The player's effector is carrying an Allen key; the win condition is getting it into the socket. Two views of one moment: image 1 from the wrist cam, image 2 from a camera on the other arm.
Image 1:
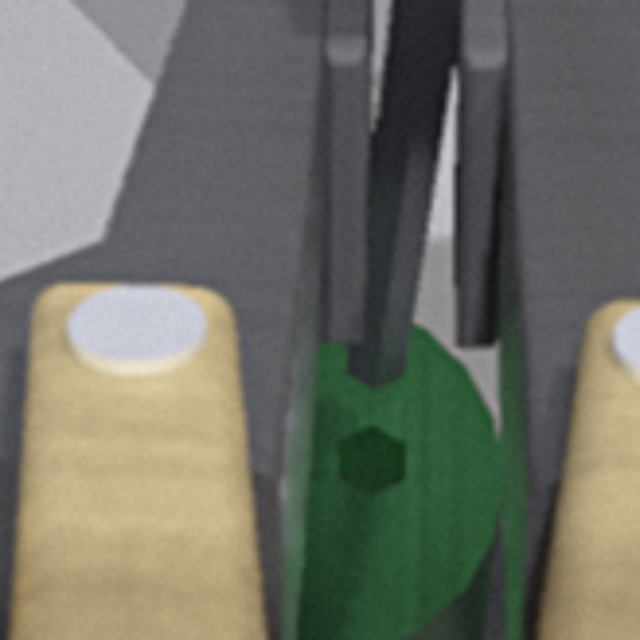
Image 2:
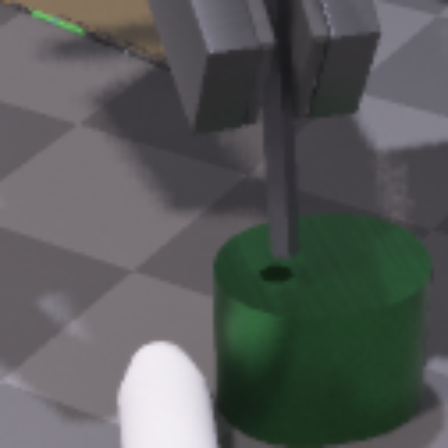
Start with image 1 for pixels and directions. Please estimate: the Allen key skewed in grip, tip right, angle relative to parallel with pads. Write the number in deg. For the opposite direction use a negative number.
-3.9
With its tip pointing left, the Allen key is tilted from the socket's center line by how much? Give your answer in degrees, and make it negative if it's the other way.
+3.1
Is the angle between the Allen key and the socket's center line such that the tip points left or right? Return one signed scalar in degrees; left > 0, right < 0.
+3.1
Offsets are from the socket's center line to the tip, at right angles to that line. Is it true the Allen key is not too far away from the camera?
No
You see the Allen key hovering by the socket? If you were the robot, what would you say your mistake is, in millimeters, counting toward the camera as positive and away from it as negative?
-3.4 mm
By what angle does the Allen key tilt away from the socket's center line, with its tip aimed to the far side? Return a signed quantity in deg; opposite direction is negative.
+0.1
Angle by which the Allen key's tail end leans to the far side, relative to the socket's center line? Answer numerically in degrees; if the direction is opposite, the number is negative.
-0.1
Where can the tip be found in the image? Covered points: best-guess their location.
(375, 362)
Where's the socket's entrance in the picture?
(372, 460)
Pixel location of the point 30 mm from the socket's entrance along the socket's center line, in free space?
(381, 173)
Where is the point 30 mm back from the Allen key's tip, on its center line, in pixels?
(420, 54)
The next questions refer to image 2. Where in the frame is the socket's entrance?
(276, 274)
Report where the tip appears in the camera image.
(284, 252)
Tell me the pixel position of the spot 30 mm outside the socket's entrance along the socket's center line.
(278, 50)
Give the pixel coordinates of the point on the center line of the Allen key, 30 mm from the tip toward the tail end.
(273, 23)
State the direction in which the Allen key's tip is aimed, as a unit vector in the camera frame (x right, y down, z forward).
[0.08, 0.77, 0.63]
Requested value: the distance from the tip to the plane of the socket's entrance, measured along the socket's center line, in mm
5.1 mm
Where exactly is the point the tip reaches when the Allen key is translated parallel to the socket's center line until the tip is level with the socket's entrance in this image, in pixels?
(284, 288)
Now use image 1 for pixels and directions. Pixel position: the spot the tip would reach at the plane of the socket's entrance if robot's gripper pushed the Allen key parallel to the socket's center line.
(373, 405)
